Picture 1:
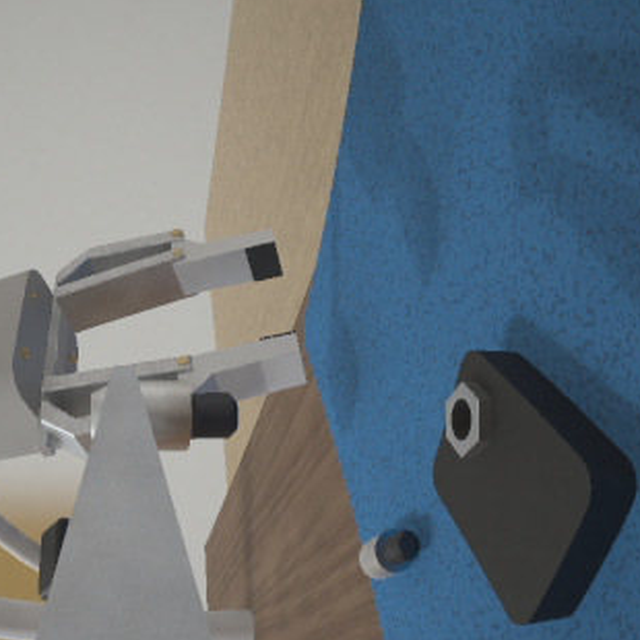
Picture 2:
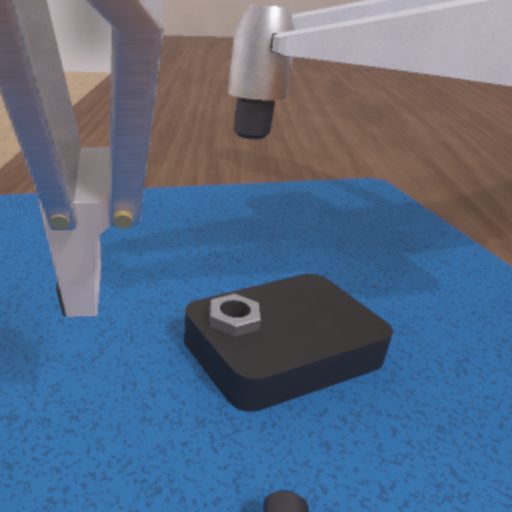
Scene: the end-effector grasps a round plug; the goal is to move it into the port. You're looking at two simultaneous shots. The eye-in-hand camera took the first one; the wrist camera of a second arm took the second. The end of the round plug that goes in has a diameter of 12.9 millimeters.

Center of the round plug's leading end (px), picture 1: (234, 415)
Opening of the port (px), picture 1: (461, 419)
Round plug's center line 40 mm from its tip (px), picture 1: (92, 416)
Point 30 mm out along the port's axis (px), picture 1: (375, 420)
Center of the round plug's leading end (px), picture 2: (250, 136)
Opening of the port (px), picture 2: (235, 308)
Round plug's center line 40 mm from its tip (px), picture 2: (268, 7)
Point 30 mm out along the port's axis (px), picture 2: (242, 245)
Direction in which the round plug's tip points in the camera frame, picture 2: [-0.05, 0.88, 0.47]
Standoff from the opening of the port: 72.6 mm
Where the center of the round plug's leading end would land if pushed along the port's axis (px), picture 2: (232, 307)
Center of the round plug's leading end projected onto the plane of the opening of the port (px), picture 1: (461, 415)
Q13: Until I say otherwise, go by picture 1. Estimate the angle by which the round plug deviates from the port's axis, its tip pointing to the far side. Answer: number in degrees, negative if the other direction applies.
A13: +4
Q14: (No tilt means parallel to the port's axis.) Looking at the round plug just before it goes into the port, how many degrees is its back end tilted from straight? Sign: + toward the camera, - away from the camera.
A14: +4°
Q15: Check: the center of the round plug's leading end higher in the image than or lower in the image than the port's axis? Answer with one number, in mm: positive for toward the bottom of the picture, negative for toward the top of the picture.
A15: -1.3
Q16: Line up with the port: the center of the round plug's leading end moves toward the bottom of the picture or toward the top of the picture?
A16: Down
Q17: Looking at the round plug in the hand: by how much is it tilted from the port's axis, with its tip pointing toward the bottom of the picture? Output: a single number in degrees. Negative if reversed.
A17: 0
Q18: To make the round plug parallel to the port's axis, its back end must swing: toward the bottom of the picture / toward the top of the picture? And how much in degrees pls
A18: 0 deg
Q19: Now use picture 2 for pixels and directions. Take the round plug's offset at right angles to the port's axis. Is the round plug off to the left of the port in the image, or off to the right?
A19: It's off to the left.
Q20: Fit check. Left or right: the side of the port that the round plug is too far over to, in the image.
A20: Left
